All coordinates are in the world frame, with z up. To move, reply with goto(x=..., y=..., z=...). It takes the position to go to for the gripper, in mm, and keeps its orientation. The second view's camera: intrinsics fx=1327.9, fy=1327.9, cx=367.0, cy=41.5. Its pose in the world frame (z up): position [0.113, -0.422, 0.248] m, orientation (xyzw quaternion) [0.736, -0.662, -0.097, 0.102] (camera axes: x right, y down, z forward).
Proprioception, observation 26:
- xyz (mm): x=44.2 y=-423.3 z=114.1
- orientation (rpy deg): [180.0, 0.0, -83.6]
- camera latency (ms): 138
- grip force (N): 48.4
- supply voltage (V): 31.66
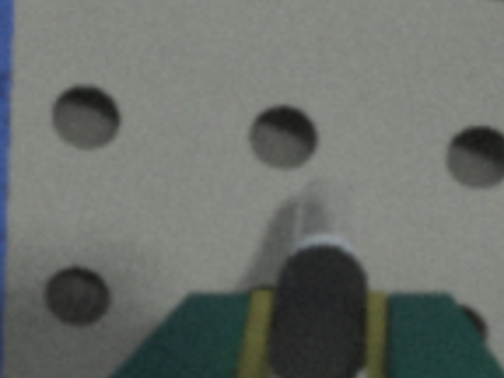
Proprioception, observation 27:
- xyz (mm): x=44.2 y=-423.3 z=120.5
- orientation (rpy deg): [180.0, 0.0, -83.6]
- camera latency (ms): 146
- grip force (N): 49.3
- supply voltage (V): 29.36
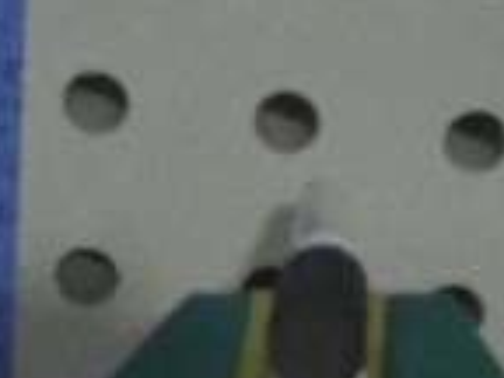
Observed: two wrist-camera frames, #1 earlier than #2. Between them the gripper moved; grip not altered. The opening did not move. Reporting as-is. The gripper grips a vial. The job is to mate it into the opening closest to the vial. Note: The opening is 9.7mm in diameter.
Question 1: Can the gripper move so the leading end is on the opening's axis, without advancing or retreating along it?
goto(x=46.0, y=-416.0, z=120.5)

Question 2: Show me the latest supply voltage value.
29.36 V
